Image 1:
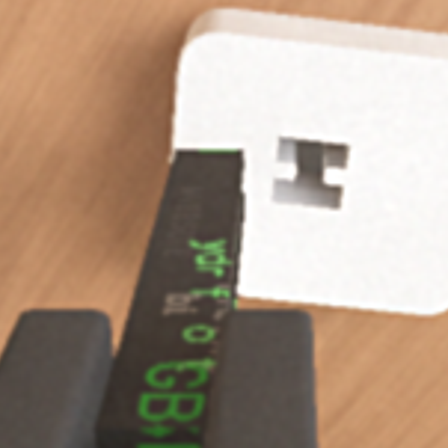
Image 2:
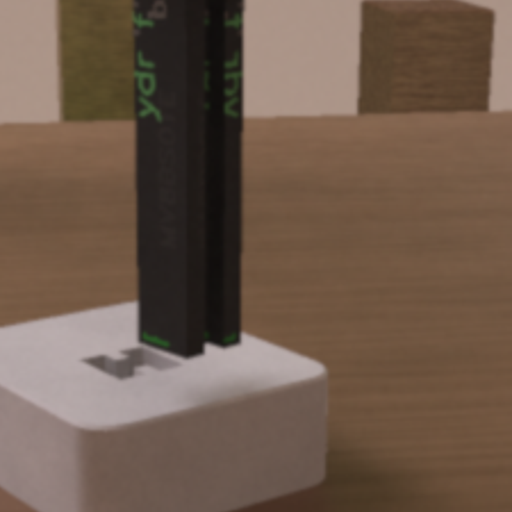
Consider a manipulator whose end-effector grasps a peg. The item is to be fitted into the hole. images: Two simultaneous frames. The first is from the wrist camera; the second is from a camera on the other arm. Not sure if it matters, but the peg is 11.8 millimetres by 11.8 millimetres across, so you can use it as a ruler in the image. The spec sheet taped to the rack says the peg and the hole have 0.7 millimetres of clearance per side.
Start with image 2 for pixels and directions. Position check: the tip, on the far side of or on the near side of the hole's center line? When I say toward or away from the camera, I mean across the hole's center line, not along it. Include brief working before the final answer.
Image 2: tip at (189, 343), hole at (131, 362)
Image 1: tip at (211, 179), hole at (310, 173)
Let g be the gap along the axis, d the offset away from image 2's camera, and s the offset to the right in image 2
s ≈ 9.8 mm
In image 2 it looks 2.9 mm out along the axis: 0.95 g + 0.31 d - 0.01 s = 2.9
In image 1 it looks -17.1 mm across the axis (right is positive): 0.72 d - 0.7 s = -17.1
Solving: g = 7.8 mm, d = -14.2 mm
Answer: Near side
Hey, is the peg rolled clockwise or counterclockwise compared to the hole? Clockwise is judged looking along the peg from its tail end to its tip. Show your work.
Across its tip, its midline runs from (162, 351) to (215, 336)
Matched to the hole, that would run from (159, 350) to (218, 337)
So it's rolled about 7° counterclockwise
Answer: Counterclockwise
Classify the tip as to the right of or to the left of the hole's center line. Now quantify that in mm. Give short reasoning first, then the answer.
Tip at (189, 343), hole at (131, 362)
Gap along the axis ≈ 7.9 mm
Pushed straight in, it lands at (189, 389)
Its miss has a component of 57.8 px right
Scale that way ≈ 5.92 px/mm
Offset = 57.8 / 5.92 = 9.8 mm
Answer: Right, 9.8 mm
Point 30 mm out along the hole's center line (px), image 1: (313, 246)
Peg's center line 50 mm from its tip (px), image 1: (184, 327)
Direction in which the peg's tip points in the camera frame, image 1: [0.00, -0.46, 0.89]
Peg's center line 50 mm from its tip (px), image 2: (188, 28)
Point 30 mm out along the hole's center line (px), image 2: (128, 191)
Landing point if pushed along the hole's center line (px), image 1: (214, 163)
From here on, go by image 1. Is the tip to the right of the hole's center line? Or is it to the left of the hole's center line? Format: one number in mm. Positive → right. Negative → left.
-17.3
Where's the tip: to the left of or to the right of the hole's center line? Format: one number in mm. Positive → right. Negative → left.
-17.3
